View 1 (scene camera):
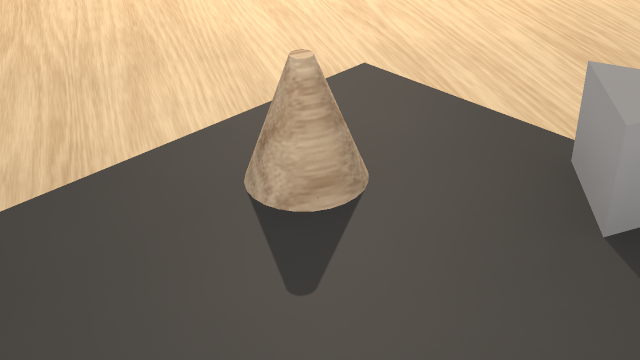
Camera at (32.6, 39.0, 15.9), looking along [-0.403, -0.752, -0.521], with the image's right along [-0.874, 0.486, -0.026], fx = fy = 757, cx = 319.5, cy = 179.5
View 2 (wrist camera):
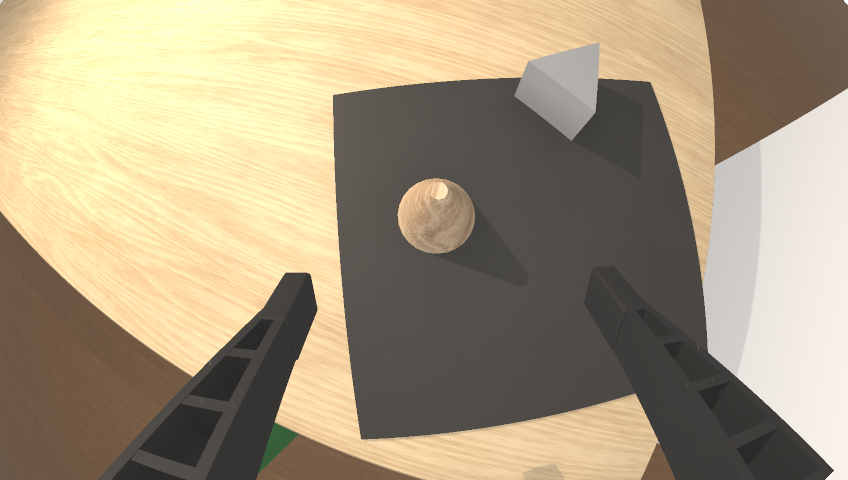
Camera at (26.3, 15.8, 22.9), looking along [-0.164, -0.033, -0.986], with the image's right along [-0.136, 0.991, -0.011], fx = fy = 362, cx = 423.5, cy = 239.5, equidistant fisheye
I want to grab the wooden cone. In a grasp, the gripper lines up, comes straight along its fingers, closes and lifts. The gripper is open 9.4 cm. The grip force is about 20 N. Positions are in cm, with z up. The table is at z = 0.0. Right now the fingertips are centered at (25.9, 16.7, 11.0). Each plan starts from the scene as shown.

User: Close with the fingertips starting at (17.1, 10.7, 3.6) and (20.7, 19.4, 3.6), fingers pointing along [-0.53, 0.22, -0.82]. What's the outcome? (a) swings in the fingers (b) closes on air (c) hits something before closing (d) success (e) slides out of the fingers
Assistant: e

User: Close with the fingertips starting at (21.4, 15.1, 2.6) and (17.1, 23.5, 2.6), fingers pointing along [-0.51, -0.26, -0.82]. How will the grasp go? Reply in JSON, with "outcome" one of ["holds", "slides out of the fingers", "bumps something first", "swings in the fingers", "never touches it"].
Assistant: {"outcome": "bumps something first"}

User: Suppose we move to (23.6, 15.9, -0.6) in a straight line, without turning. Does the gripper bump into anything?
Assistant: Yes

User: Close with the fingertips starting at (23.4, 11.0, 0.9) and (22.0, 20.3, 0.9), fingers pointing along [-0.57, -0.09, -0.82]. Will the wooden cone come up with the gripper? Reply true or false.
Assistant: false

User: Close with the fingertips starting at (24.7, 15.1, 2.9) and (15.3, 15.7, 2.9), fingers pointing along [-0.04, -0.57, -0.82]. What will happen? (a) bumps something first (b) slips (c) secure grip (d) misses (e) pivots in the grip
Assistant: c

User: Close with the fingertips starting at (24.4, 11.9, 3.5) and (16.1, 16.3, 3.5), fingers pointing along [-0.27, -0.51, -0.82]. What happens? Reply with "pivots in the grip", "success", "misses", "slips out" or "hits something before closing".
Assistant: slips out

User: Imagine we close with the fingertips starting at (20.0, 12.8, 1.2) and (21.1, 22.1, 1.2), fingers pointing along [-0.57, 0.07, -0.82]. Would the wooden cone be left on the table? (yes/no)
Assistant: no
